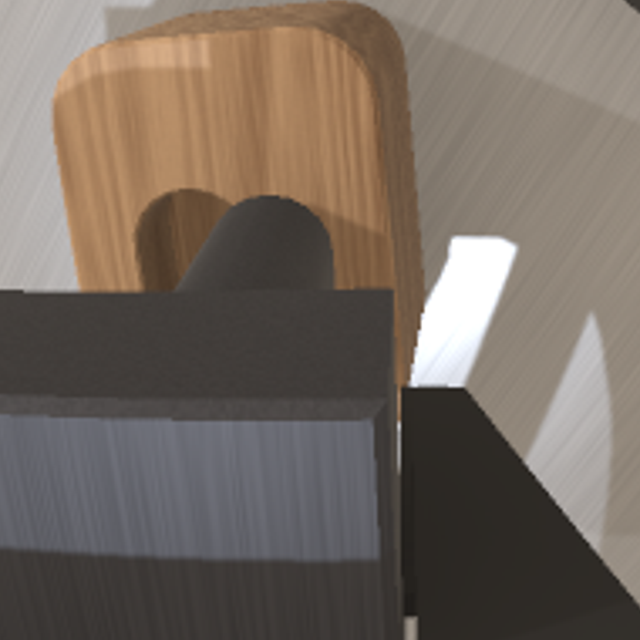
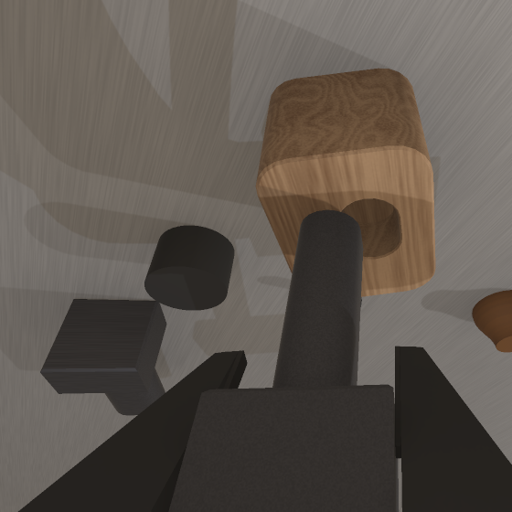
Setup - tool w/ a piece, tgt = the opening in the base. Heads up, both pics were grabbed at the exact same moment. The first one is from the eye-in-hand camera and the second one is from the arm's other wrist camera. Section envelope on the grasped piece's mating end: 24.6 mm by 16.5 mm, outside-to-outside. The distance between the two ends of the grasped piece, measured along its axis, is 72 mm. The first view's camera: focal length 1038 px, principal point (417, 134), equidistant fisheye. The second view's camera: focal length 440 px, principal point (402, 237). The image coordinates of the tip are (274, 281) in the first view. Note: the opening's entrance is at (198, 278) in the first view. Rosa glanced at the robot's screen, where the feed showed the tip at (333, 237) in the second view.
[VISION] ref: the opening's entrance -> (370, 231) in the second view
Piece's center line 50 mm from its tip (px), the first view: (206, 467)
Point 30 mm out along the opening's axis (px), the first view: (125, 371)
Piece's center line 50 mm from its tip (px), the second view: (314, 417)
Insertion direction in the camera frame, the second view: [-0.11, -0.74, 0.66]
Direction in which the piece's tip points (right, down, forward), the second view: [-0.02, -0.76, 0.65]
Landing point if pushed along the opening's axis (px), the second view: (333, 235)
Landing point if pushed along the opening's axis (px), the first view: (275, 279)
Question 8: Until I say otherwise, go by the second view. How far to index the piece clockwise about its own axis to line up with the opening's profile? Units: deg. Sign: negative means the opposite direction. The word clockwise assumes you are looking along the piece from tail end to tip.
-3
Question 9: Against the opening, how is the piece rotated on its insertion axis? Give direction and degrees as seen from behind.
Clockwise 3°
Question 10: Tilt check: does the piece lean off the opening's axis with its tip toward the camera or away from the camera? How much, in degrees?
Toward, 1 degree
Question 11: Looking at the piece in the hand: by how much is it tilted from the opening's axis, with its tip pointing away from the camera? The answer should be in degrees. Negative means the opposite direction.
-1
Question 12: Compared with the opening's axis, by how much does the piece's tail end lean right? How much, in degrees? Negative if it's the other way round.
-5
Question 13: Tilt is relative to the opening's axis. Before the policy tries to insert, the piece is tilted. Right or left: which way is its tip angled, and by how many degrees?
Right, 5 degrees
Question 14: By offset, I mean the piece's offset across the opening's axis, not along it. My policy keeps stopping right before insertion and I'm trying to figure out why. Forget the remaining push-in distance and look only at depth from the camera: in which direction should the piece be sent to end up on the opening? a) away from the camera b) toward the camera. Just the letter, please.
b
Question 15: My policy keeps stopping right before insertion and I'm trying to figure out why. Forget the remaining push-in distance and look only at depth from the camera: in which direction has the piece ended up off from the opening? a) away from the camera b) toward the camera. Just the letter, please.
a
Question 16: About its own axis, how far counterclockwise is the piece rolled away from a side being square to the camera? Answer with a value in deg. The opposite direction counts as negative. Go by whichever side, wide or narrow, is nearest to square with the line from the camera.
12
